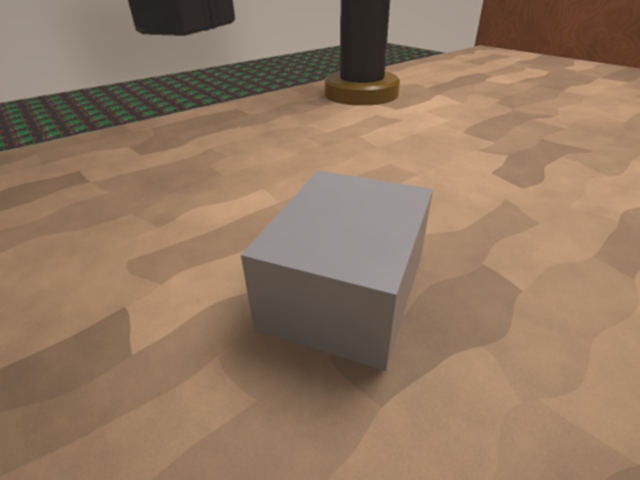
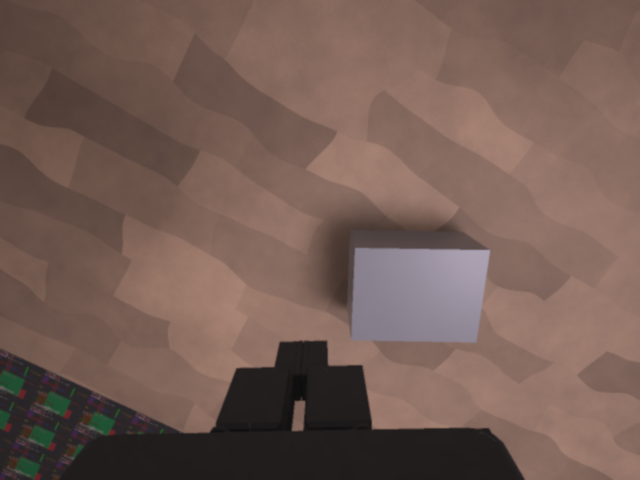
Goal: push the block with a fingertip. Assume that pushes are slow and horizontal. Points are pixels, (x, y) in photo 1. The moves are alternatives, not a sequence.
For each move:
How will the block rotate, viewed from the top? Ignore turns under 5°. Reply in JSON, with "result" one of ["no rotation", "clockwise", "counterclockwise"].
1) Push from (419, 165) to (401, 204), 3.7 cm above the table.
{"result": "clockwise"}
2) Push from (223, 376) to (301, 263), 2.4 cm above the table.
{"result": "clockwise"}
